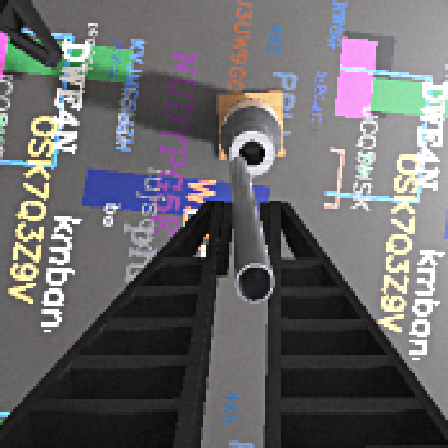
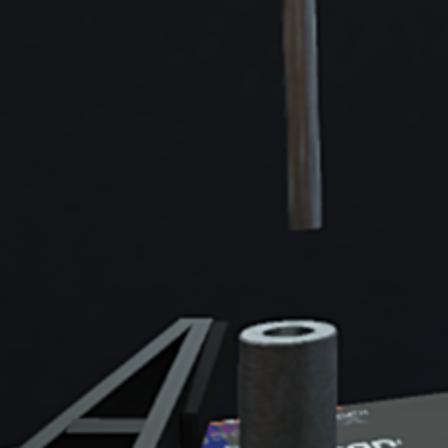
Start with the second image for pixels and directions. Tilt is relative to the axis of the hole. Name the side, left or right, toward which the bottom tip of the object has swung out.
right
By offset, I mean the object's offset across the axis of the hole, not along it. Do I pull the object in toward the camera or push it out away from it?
Push it out away from the camera, 3.7 mm.
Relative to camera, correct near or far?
Far
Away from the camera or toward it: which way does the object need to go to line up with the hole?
away
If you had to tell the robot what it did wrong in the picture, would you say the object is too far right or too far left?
I'd say it's too far right.
